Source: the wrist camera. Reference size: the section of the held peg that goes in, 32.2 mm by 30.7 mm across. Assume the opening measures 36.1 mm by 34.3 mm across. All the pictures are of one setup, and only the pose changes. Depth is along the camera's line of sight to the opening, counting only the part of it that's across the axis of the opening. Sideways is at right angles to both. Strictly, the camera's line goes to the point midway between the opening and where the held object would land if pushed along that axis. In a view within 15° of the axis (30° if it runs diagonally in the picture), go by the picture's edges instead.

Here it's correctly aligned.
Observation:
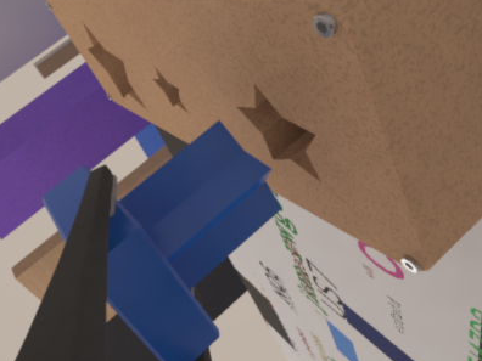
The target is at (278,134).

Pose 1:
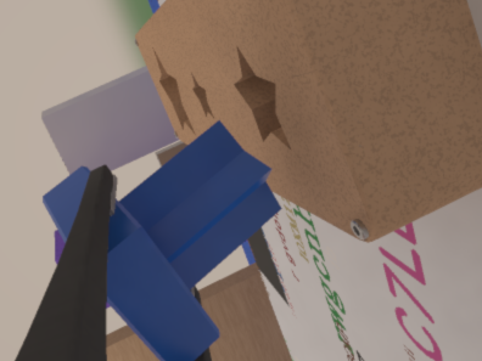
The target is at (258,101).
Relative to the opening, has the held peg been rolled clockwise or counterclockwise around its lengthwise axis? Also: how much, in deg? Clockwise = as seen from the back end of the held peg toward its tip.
Clockwise, 17°

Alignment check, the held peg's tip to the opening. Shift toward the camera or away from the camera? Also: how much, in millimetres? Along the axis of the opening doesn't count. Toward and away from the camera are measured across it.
Away, 5.1 mm

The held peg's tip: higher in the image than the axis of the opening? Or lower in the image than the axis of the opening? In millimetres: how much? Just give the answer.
Lower, 15.0 mm

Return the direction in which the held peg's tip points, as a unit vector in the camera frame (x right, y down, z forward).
[0.77, -0.61, 0.18]

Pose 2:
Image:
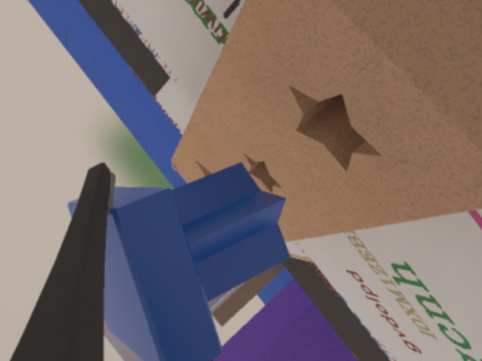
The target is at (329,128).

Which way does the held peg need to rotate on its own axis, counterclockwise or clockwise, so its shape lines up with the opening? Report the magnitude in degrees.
Counterclockwise, 19°

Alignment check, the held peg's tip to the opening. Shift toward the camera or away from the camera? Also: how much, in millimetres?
Toward, 9.4 mm

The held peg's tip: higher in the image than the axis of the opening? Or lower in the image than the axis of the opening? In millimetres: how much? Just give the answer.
Lower, 4.9 mm

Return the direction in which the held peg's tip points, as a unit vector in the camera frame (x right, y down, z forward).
[0.86, -0.29, 0.42]

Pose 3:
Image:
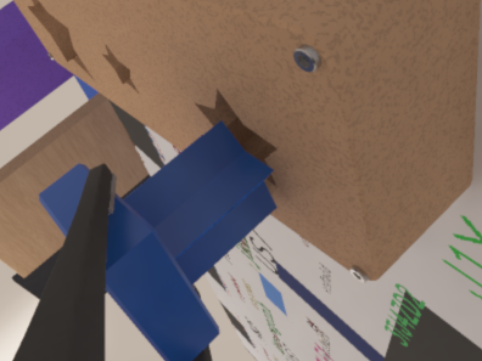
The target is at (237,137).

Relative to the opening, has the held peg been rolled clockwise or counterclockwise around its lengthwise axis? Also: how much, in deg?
Counterclockwise, 6°

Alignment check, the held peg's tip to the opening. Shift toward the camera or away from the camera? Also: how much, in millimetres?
Toward, 7.1 mm

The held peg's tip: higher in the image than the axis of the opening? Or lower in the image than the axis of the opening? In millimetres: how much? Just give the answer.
Lower, 6.2 mm

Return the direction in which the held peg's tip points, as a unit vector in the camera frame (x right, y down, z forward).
[0.76, -0.60, 0.23]

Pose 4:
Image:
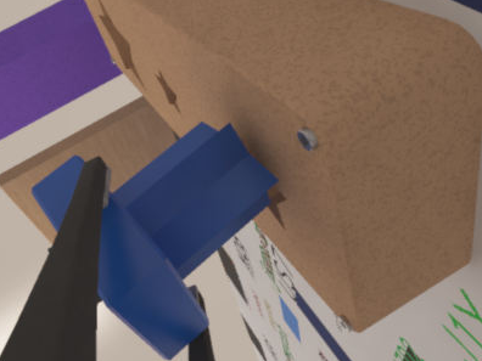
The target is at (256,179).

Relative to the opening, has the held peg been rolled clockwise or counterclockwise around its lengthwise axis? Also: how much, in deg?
Clockwise, 11°

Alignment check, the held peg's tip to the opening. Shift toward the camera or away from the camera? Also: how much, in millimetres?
Away, 12.3 mm

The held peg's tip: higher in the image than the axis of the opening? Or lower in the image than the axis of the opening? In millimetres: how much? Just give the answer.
Higher, 7.8 mm

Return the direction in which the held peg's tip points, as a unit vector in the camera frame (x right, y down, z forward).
[0.77, -0.61, 0.18]

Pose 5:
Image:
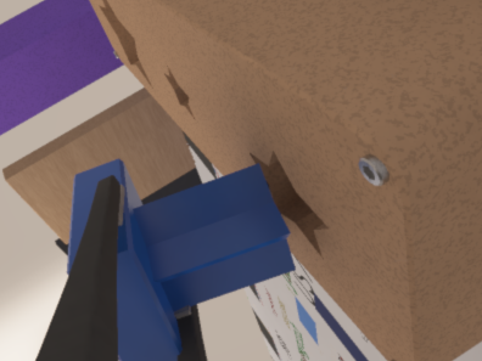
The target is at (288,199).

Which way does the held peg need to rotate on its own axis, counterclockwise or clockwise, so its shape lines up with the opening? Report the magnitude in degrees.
Clockwise, 10°

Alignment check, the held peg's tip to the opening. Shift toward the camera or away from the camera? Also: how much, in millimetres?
Toward, 6.4 mm

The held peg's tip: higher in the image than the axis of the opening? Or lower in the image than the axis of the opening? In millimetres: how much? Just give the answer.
Lower, 0.6 mm

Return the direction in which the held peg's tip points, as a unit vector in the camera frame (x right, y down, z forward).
[0.94, -0.35, -0.06]

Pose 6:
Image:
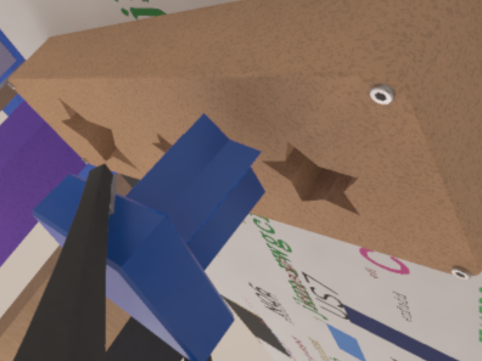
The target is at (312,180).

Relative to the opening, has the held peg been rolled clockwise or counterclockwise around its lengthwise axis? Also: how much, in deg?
Clockwise, 5°

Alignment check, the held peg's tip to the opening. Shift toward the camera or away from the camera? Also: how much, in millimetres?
Away, 9.4 mm

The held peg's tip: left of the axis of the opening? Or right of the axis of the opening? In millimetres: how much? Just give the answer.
Left, 26.5 mm

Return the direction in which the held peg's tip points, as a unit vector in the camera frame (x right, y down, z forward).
[0.64, -0.67, 0.38]

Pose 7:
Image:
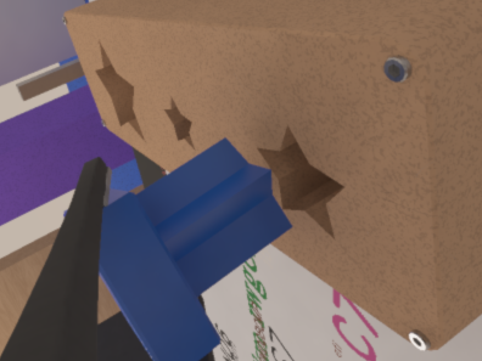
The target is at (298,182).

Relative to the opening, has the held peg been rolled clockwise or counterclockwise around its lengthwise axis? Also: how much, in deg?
Counterclockwise, 23°

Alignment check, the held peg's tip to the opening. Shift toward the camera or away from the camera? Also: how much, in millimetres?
Toward, 7.8 mm

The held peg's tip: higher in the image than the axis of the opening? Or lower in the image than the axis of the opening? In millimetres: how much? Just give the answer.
Higher, 5.9 mm

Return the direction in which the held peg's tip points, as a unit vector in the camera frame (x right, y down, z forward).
[0.83, -0.51, 0.25]
